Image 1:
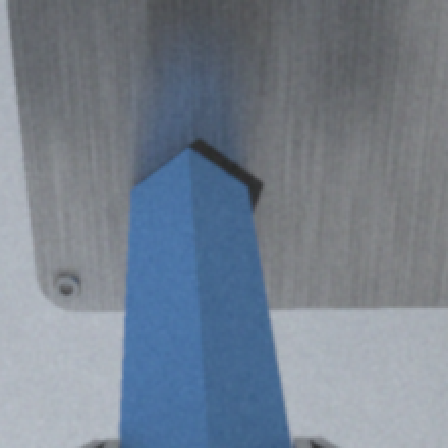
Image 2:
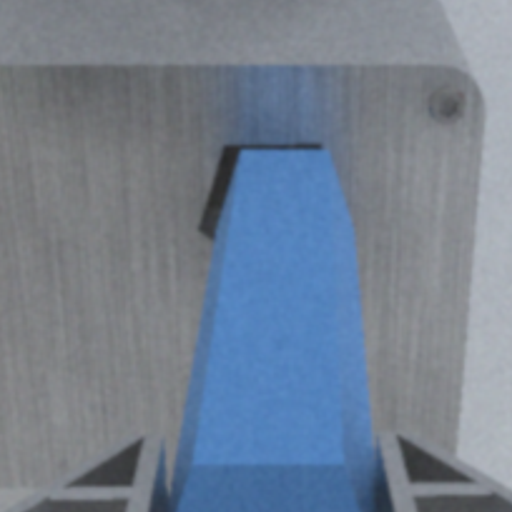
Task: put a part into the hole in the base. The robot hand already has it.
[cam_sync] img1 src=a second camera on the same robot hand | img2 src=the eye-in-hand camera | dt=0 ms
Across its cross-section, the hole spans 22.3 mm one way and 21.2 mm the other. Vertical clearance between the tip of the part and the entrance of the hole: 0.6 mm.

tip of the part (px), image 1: [189, 206]
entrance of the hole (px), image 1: [200, 204]
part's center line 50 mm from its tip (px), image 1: [198, 356]
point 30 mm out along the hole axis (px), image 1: [202, 277]
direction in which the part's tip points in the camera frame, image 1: [-0.04, -0.62, 0.79]
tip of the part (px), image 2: [285, 208]
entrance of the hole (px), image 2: [272, 207]
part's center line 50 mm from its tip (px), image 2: [278, 352]
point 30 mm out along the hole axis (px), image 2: [271, 293]
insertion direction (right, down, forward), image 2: [0.00, -0.54, 0.84]
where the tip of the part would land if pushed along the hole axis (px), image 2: [285, 206]
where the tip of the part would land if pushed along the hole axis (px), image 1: [189, 205]
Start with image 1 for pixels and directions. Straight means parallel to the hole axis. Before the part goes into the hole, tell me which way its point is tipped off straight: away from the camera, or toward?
Toward
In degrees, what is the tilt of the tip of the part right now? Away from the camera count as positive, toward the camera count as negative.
-2°
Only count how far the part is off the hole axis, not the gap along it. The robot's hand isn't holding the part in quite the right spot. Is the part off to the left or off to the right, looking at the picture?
It's off to the left.
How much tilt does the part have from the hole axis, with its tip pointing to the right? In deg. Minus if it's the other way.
-1
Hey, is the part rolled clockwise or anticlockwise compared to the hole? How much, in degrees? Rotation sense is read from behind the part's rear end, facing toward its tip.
0 degrees
